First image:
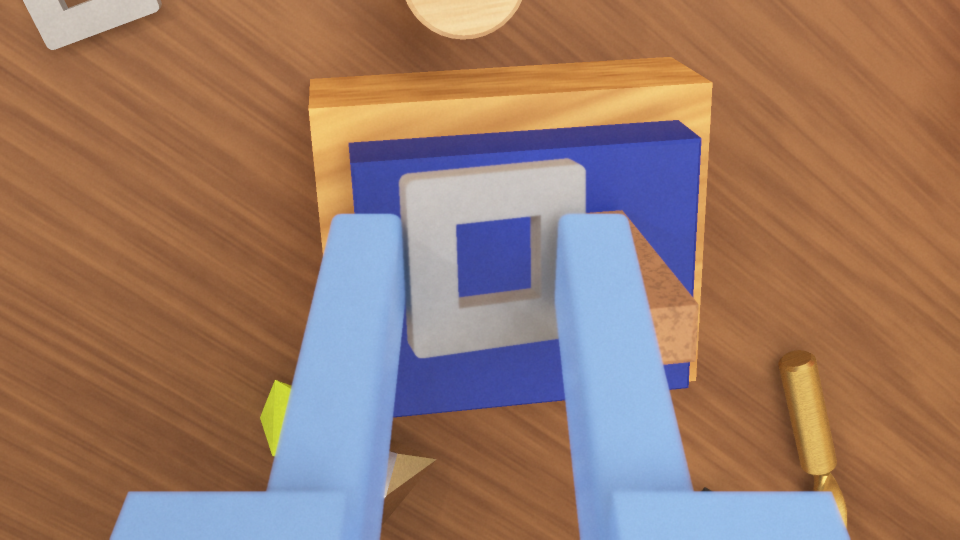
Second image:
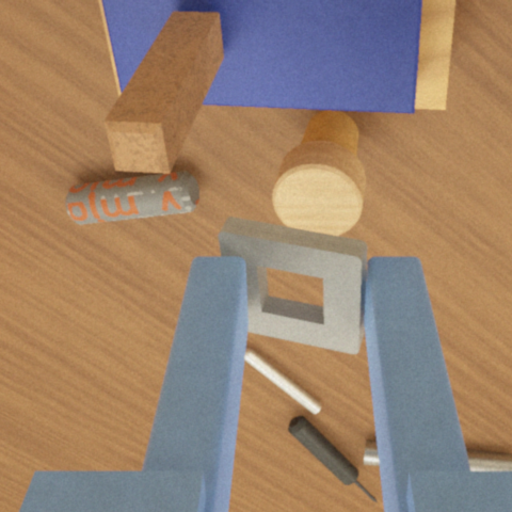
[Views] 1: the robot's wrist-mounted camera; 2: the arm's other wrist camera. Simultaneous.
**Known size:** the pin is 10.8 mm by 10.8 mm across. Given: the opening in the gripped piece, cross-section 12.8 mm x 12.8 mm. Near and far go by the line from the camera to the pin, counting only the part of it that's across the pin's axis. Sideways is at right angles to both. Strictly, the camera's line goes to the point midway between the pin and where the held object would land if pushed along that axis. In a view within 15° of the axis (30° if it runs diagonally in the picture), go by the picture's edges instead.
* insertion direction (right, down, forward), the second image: [0.14, -0.68, 0.72]
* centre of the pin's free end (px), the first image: (668, 339)
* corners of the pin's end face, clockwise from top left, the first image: (646, 320), (693, 316), (690, 358), (645, 363)
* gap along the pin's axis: 8.1 mm
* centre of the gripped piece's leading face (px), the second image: (298, 279)
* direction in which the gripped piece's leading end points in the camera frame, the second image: [0.29, -0.71, 0.65]
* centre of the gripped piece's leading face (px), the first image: (490, 253)
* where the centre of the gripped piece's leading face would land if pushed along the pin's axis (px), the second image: (304, 252)
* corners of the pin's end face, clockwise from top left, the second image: (110, 131), (152, 133), (159, 170), (118, 168)
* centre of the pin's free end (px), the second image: (135, 151)
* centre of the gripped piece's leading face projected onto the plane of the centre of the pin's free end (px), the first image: (482, 234)
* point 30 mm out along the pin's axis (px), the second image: (79, 254)
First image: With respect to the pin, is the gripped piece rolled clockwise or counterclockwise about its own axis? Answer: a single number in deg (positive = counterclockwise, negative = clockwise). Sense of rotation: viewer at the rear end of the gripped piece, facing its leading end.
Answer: -1
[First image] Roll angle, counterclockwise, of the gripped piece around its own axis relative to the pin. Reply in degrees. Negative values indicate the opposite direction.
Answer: -1
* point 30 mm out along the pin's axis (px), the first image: (733, 433)
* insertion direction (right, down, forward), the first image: [-0.14, -0.38, 0.91]
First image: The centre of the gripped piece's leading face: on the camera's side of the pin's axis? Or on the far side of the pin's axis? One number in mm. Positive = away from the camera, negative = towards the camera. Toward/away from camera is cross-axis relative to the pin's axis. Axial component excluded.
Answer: -33.4
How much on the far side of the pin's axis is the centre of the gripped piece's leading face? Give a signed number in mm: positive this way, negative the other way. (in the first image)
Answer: -33.4
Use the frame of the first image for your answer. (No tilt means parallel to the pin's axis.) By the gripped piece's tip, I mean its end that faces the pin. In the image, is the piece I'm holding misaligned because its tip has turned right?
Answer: No
